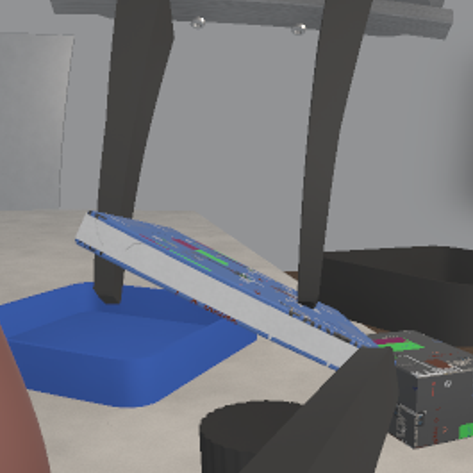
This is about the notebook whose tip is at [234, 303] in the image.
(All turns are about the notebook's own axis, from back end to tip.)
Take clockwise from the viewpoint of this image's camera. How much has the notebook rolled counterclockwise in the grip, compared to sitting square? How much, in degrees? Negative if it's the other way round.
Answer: -24
